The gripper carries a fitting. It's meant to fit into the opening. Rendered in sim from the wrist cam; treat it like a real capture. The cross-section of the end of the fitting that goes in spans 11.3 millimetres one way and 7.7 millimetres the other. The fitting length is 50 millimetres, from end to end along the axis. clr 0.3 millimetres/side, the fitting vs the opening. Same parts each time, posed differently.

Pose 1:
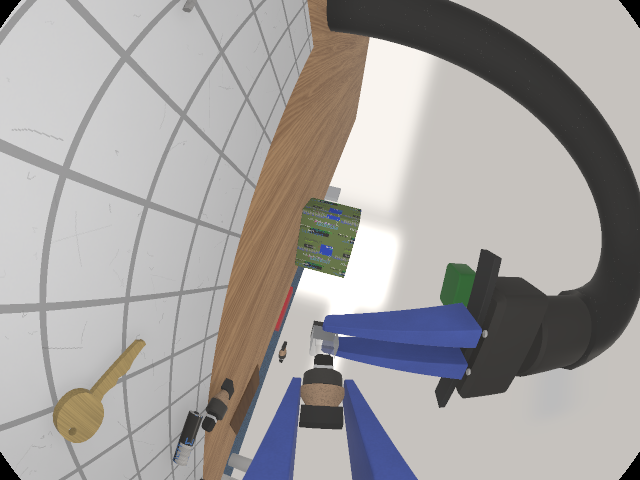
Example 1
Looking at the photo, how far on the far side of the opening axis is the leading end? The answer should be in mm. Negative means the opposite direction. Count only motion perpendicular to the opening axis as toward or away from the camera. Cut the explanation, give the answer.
3
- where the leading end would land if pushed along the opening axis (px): (323, 353)
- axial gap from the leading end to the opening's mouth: 4 mm

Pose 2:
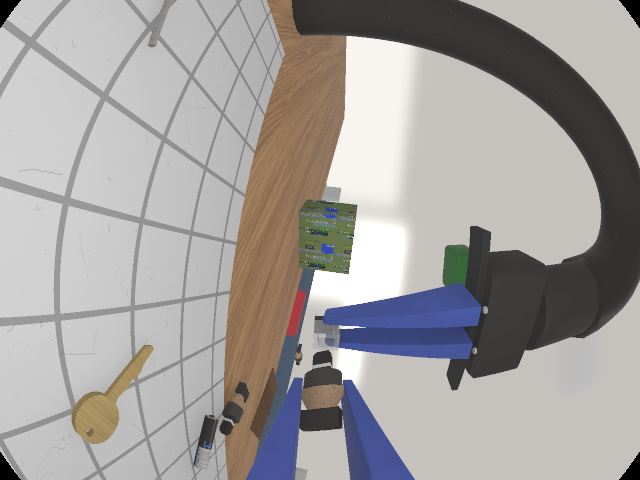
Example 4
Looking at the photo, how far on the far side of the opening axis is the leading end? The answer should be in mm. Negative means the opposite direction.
0
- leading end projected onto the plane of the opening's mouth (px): (323, 343)
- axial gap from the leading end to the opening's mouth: 10 mm
